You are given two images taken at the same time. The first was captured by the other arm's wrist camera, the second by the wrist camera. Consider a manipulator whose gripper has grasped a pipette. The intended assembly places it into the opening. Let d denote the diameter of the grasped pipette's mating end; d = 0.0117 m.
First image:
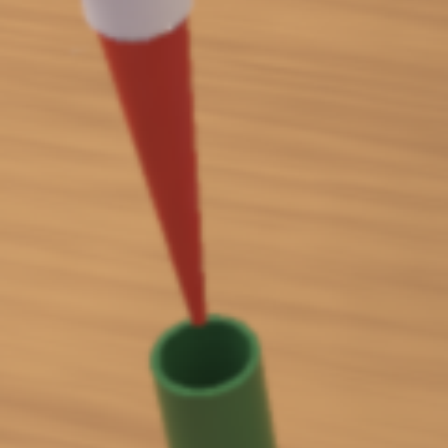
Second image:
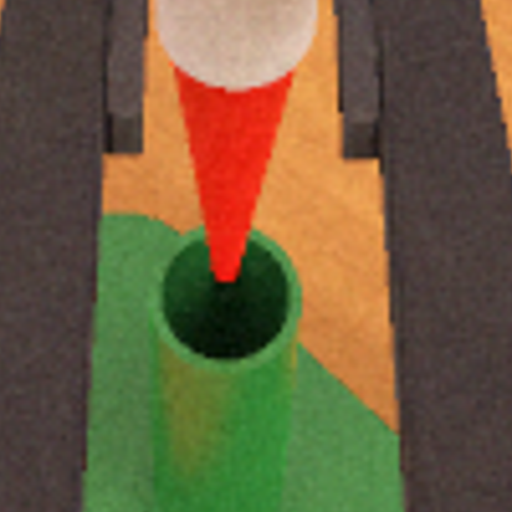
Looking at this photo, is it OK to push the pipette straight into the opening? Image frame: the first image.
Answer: Yes. It's lined up and straight, so push it straight in.
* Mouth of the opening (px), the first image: (205, 354)
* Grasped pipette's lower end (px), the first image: (198, 318)
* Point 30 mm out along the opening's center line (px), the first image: (175, 197)
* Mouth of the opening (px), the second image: (225, 296)
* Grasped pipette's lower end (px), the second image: (225, 270)
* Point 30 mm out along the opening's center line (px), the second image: (230, 173)
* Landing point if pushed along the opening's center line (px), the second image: (224, 297)
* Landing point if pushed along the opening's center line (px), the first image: (205, 353)
